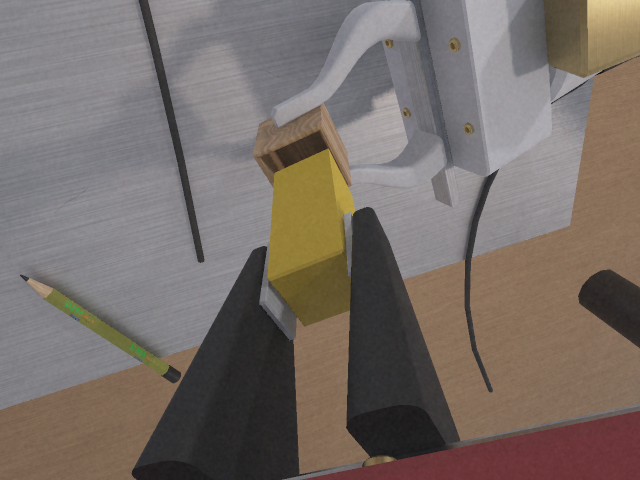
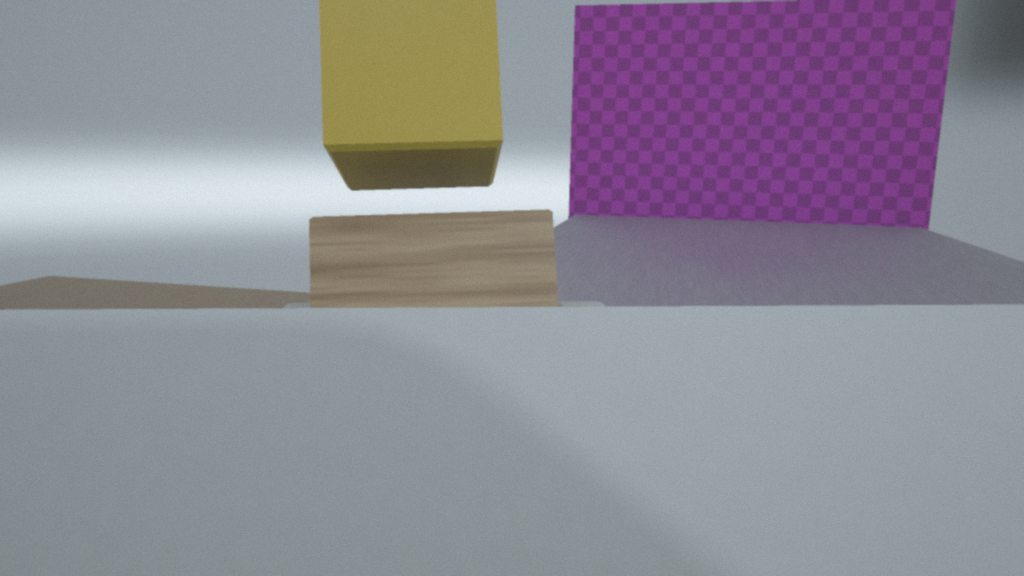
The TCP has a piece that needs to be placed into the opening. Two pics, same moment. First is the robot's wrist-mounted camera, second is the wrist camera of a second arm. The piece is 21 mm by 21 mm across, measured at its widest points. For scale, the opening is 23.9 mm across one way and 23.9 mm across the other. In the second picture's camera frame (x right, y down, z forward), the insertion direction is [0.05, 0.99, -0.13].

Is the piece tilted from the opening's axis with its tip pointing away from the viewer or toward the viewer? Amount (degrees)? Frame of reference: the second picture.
Away, 1.6 degrees
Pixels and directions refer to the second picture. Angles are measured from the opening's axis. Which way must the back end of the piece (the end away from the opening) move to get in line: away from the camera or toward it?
Away from the camera
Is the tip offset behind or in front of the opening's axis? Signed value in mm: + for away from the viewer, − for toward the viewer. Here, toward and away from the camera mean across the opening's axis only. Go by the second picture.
-3.2
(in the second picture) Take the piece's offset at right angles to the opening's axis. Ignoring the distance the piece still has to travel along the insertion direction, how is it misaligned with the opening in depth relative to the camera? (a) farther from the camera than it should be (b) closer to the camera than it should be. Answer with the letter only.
b
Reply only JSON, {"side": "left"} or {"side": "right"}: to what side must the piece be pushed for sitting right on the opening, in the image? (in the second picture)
{"side": "right"}
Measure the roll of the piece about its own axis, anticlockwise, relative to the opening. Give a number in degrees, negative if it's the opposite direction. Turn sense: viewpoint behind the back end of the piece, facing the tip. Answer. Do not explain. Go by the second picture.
0.0
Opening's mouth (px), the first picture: (303, 171)
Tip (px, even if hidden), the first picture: (314, 183)
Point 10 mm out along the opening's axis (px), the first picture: (303, 185)
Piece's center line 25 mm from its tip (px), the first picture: (317, 223)
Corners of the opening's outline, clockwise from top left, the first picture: (260, 158), (318, 131), (345, 184), (290, 206)
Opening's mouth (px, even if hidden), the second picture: (434, 236)
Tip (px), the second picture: (418, 171)
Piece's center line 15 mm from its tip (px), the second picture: (413, 60)
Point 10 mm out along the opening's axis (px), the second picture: (432, 164)
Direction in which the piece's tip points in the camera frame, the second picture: [0.05, 0.99, -0.10]
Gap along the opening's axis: 8.1 mm
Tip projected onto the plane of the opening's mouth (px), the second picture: (420, 231)
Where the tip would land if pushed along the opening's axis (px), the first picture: (313, 172)
